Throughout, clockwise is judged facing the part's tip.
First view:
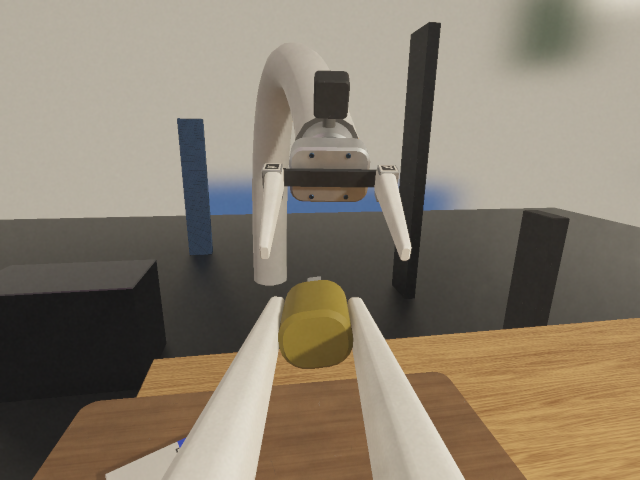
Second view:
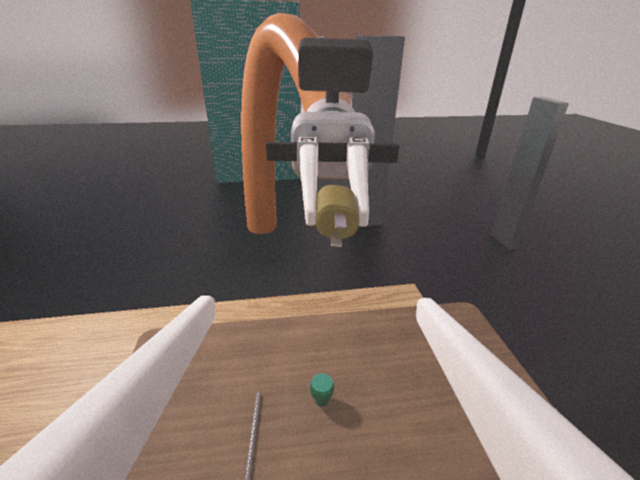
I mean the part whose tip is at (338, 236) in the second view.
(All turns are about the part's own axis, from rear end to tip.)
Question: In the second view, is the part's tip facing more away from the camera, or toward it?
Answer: toward
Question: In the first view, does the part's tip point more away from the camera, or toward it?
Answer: away
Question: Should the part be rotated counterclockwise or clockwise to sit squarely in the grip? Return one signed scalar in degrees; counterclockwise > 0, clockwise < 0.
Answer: +9
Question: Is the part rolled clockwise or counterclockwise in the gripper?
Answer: clockwise
